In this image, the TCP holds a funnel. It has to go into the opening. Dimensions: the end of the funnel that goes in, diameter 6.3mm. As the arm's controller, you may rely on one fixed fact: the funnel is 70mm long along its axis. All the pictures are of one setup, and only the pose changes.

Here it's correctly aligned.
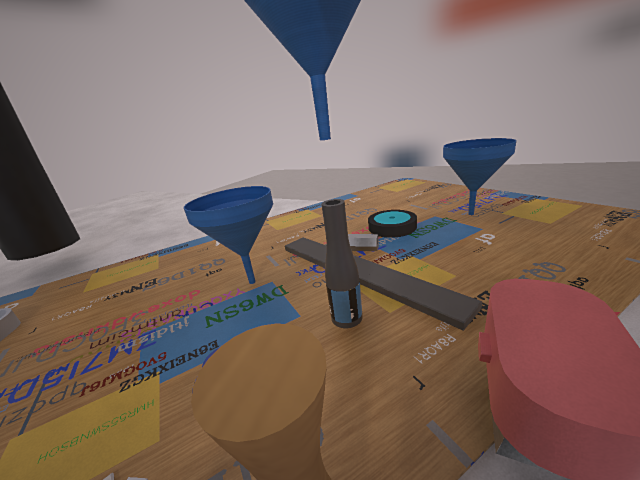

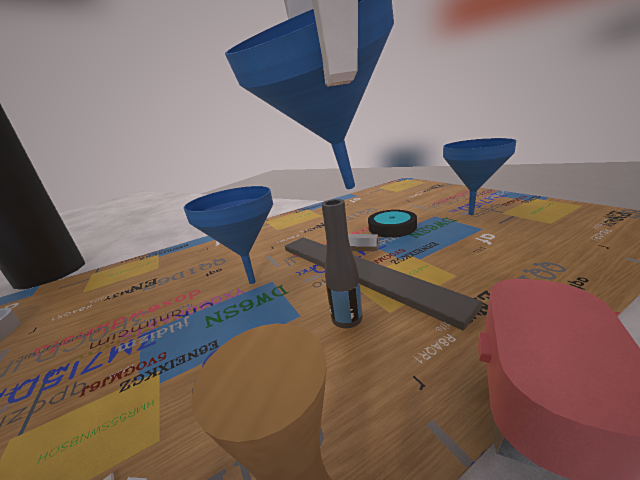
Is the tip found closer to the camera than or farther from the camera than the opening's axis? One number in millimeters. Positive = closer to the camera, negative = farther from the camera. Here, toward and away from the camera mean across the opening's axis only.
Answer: -8

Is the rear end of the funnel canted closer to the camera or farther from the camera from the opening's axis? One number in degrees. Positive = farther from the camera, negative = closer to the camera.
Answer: -19

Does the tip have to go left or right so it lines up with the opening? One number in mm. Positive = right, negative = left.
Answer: -10
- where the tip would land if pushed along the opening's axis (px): (351, 195)

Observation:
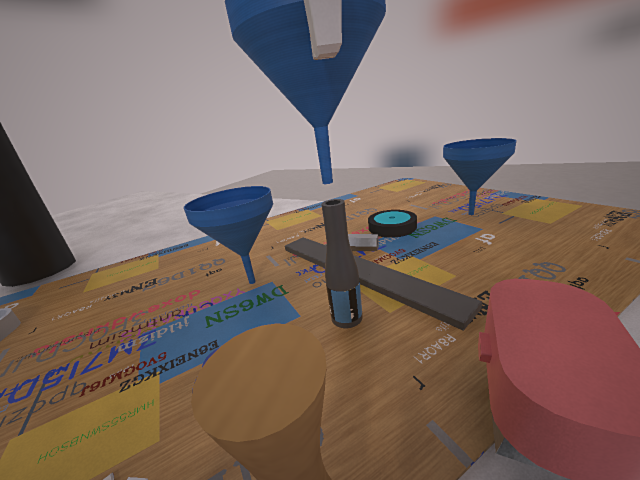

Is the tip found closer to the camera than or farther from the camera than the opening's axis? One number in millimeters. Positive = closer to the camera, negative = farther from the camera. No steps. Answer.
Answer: 0

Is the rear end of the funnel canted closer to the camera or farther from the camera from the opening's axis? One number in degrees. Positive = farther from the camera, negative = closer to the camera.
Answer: 0

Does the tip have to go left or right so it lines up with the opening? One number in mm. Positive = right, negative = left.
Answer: 1
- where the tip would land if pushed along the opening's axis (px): (330, 203)

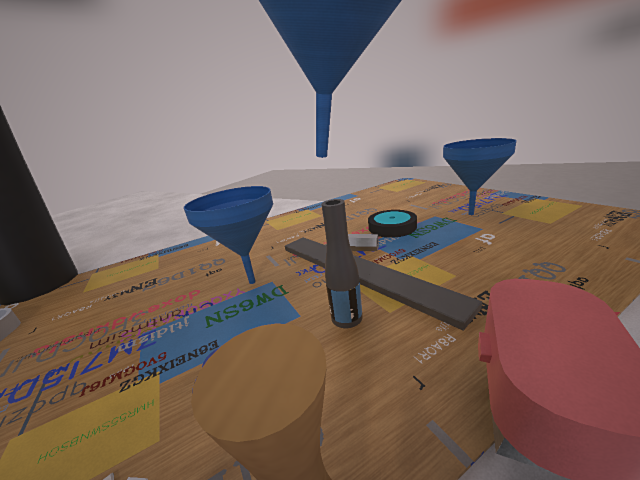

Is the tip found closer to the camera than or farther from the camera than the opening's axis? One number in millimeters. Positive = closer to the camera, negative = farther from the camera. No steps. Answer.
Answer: 4

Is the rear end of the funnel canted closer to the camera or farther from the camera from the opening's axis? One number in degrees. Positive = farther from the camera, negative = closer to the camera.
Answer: -14

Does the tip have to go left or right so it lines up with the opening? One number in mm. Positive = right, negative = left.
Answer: 3
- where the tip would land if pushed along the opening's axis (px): (328, 205)

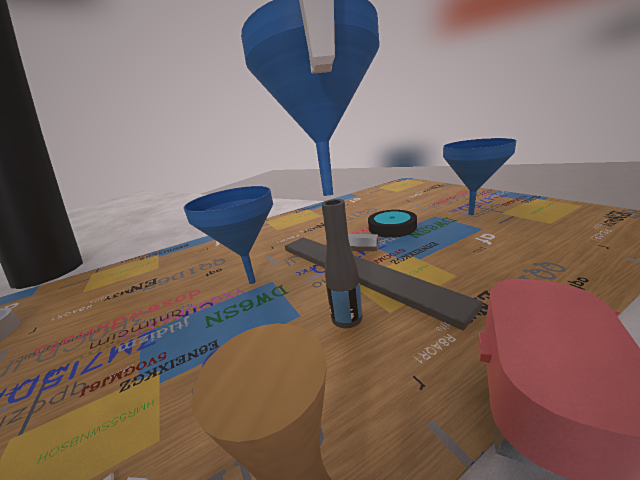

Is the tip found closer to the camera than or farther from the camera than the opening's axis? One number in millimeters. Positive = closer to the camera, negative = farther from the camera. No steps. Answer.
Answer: -2

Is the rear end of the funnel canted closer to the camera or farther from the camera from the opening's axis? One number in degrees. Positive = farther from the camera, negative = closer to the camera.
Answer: 10

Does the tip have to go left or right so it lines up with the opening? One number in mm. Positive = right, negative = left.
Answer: 2
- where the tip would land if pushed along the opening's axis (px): (329, 201)

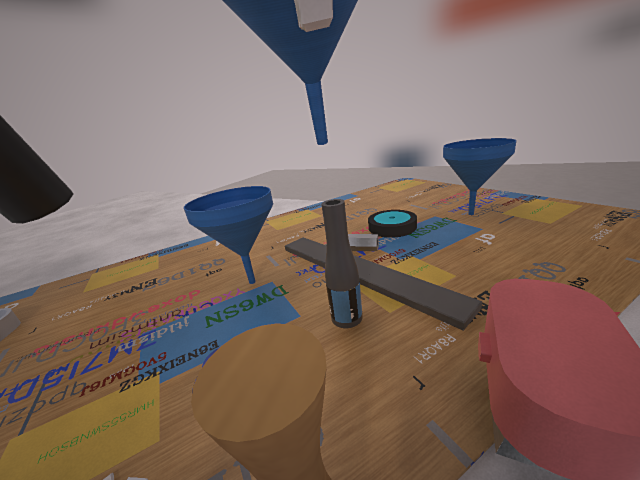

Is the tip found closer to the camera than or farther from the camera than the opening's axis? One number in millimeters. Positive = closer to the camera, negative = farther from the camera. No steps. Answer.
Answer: 0

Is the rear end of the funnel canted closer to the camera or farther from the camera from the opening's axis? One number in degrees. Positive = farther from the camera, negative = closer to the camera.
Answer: -21

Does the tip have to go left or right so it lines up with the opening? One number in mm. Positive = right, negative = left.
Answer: 1
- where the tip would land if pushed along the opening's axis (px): (330, 202)

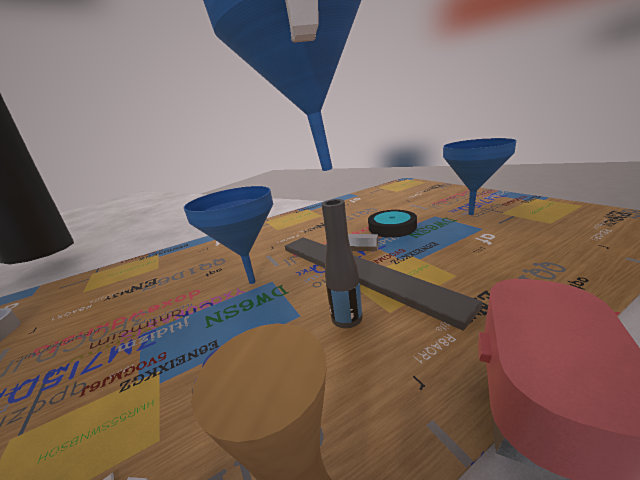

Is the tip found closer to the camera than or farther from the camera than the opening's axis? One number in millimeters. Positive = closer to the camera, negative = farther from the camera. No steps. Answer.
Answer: -1

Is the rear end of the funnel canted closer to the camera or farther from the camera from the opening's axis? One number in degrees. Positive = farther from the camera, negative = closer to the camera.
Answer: -2

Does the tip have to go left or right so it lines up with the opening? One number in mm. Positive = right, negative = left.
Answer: 1
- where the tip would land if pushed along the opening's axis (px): (331, 201)

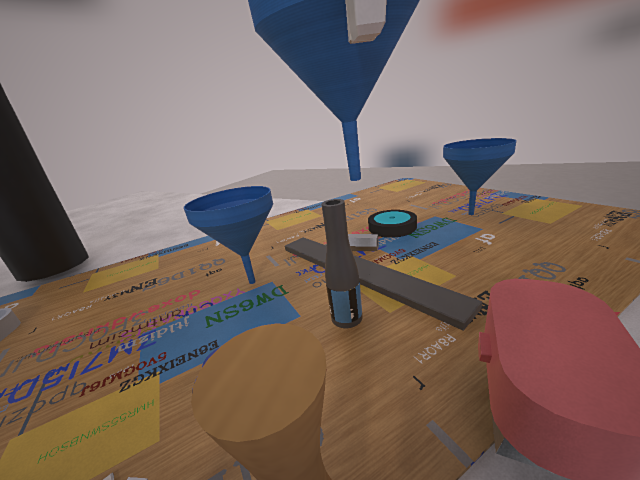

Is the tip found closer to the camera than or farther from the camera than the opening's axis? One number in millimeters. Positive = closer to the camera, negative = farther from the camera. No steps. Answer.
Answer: 4

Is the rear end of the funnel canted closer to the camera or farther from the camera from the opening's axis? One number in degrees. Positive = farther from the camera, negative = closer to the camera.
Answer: -6

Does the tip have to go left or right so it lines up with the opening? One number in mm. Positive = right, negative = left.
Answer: -12
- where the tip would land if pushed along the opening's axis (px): (357, 202)
